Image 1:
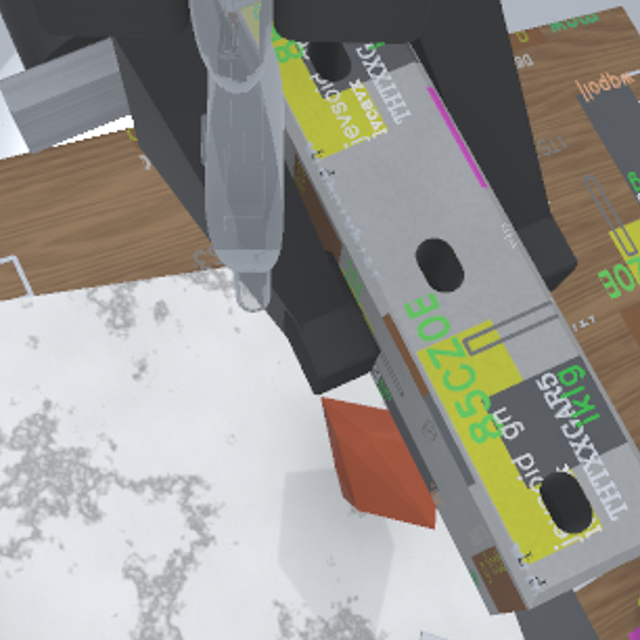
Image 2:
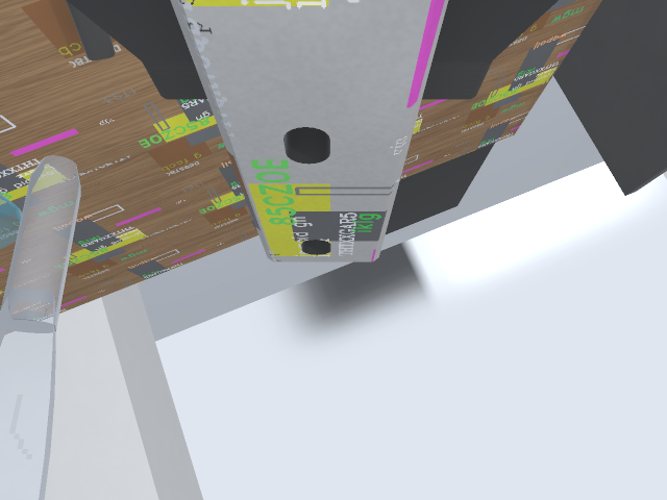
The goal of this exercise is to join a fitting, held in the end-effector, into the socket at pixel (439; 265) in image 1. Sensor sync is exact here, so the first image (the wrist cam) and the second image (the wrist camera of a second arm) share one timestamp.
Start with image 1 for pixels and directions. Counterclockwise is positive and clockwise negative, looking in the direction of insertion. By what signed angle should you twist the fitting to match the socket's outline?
+25°

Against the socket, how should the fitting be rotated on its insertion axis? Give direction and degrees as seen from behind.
Anticlockwise 25°

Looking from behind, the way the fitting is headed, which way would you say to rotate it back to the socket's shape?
Counterclockwise.

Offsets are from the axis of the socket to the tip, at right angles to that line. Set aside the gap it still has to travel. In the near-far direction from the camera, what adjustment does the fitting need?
Move it farther from the camera.

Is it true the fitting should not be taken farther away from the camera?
No

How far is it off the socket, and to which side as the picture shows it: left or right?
24.1 mm to the left

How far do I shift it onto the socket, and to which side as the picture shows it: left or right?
24.1 mm to the right
